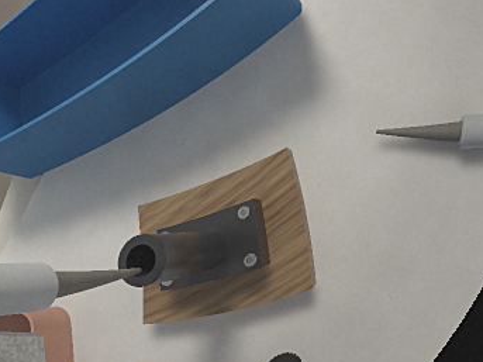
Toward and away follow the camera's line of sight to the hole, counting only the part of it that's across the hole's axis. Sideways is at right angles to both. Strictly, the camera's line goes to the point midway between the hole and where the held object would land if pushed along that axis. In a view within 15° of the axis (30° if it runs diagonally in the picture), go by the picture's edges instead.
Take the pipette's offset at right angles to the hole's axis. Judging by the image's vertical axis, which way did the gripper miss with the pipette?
Down
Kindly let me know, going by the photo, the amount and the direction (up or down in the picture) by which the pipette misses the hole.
Down, 3.8 mm
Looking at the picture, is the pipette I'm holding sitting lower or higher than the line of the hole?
lower
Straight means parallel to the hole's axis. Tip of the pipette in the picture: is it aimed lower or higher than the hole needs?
higher
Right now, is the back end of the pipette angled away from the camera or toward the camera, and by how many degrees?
Away from the camera, 3 degrees
